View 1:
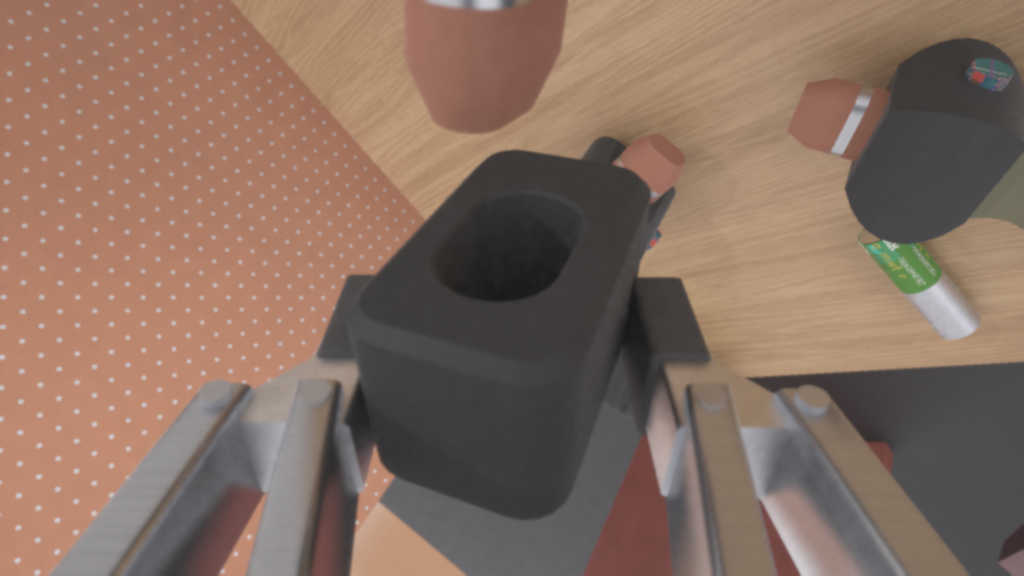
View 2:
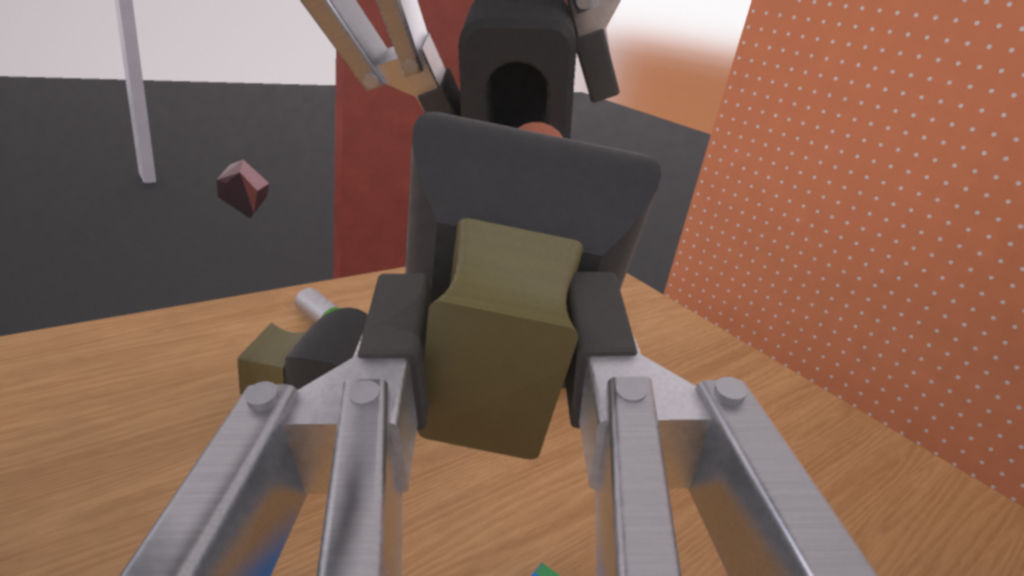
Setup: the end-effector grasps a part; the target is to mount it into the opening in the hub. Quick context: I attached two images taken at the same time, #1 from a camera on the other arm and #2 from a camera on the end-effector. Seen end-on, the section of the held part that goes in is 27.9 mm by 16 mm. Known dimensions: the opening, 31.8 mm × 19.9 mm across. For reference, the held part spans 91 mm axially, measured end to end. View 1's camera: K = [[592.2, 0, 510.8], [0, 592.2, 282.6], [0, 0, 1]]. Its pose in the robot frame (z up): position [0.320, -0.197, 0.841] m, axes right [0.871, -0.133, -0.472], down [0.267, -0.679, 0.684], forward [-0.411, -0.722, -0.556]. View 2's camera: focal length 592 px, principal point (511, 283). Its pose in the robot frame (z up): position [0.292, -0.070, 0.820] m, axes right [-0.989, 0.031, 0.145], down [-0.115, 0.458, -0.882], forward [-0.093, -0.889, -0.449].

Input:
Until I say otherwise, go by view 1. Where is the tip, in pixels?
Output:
(484, 109)

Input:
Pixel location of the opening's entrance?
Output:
(512, 238)

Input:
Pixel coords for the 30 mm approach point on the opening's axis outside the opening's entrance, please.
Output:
(511, 48)

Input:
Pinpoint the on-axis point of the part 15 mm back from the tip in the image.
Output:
(490, 3)

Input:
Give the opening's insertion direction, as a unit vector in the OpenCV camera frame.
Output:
[0.00, 0.79, 0.62]

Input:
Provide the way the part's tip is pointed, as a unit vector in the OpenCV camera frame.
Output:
[-0.09, 0.78, 0.62]

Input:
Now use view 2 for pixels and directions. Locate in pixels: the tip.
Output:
(536, 153)

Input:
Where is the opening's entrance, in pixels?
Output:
(516, 113)

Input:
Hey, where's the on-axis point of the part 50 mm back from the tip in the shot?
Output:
(516, 254)

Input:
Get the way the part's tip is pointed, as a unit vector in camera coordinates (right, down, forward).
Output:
[0.12, -0.63, 0.76]

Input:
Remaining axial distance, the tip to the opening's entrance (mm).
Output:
19 mm

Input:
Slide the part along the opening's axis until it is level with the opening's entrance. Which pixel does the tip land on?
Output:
(536, 127)

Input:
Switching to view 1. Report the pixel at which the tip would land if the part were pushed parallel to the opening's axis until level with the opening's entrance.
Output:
(487, 217)

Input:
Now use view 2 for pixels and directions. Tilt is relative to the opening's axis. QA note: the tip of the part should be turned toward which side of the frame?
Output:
Left

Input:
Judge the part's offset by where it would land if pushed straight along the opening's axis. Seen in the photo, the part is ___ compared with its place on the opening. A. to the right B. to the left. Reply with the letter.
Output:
A

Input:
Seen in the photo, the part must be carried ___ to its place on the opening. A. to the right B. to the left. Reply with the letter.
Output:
B

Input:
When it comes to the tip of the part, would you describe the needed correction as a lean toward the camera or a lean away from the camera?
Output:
Away

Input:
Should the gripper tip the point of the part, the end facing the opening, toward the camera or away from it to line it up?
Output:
Away from it

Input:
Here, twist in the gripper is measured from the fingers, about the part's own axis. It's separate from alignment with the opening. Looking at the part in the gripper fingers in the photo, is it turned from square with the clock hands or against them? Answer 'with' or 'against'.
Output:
with

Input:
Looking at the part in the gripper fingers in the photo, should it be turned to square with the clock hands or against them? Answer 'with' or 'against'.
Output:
against

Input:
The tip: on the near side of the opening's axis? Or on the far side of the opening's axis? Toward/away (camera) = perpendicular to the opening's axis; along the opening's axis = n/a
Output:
far side

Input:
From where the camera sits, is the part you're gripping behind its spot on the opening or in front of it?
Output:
Behind

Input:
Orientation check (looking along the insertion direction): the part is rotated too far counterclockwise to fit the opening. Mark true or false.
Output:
False

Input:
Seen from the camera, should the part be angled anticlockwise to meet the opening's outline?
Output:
Yes

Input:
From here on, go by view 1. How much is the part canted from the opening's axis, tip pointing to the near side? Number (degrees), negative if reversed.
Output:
0

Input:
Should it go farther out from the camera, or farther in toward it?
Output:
Farther in toward the camera, 7 mm.

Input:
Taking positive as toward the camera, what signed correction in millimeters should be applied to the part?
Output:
+7 mm
